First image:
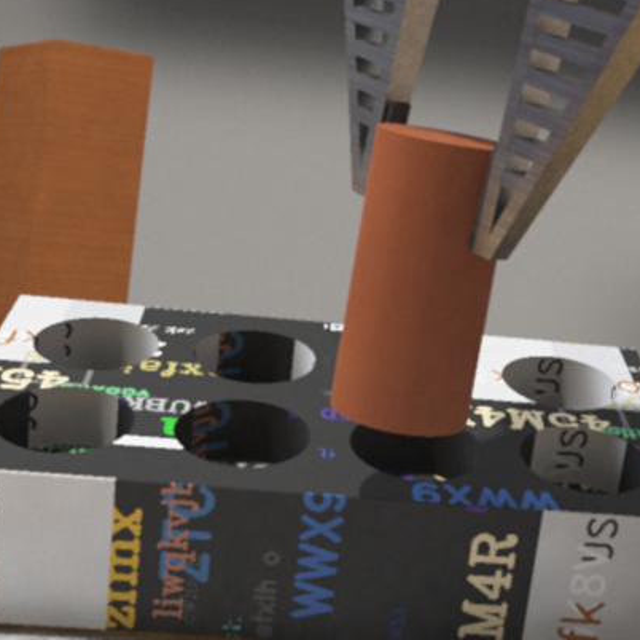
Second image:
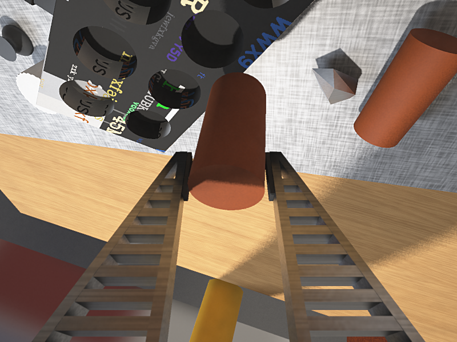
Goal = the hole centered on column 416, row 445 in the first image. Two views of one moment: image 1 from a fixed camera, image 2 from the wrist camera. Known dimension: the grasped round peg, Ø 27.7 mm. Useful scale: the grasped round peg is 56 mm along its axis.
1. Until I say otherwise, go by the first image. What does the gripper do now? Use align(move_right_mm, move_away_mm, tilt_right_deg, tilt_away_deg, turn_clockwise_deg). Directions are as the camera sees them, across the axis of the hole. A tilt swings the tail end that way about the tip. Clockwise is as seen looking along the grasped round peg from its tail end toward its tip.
align(4.5, 20.9, -3, -10, 0)
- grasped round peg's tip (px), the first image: (398, 411)
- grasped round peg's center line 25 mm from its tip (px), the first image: (420, 289)
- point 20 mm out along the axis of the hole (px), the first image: (427, 361)
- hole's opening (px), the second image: (212, 42)
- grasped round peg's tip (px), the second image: (237, 98)
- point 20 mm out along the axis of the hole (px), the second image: (211, 70)
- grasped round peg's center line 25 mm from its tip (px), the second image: (233, 132)
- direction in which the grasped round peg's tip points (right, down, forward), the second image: [0.10, -0.77, 0.63]
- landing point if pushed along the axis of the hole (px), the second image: (237, 73)
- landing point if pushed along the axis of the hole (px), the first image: (388, 492)
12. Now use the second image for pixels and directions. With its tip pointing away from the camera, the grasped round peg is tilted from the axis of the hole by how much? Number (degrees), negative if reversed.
9
